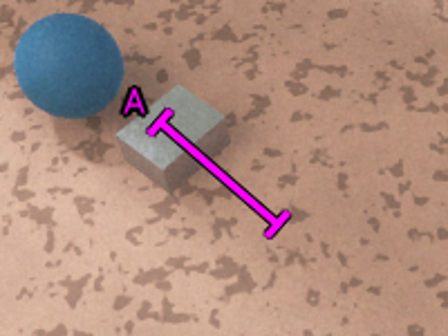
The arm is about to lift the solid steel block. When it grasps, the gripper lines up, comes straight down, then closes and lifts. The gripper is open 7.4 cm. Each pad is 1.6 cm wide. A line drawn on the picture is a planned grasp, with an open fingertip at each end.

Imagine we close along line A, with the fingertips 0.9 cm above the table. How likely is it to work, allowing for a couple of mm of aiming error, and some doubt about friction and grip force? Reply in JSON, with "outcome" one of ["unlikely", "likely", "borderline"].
{"outcome": "unlikely"}
